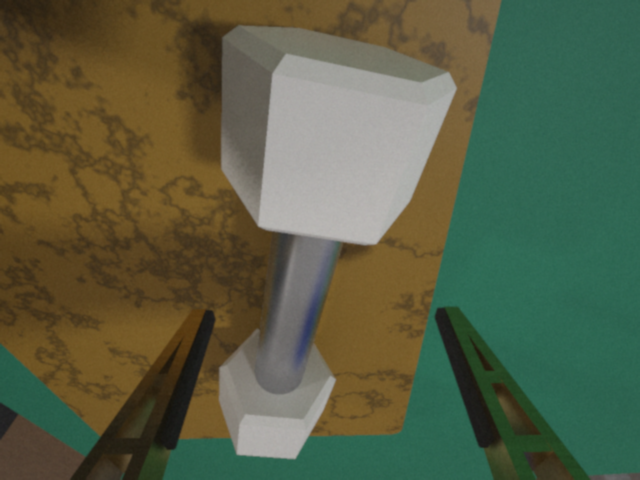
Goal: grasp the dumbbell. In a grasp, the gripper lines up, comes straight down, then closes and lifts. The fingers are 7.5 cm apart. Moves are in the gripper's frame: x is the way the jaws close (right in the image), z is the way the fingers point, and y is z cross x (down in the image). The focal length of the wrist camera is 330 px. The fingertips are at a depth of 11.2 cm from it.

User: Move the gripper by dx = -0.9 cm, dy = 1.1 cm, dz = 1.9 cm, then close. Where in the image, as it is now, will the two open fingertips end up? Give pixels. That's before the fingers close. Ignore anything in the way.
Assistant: [211, 294] and [395, 292]

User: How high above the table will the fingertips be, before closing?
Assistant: 2.0 cm

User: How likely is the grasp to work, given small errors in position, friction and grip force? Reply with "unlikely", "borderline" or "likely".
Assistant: likely

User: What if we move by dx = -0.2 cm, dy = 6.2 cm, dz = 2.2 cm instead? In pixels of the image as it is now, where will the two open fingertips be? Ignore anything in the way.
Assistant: [247, 360] and [394, 358]

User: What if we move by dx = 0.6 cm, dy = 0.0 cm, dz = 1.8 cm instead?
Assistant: [242, 277] and [438, 274]

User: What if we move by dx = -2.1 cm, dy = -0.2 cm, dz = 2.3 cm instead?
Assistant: [175, 265] and [367, 263]

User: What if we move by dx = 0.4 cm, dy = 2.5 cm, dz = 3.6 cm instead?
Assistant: [253, 288] and [412, 286]

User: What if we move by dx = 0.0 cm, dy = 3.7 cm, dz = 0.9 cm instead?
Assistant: [238, 353] and [412, 351]

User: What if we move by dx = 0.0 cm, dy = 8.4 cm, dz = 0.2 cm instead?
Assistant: [251, 419] and [400, 418]
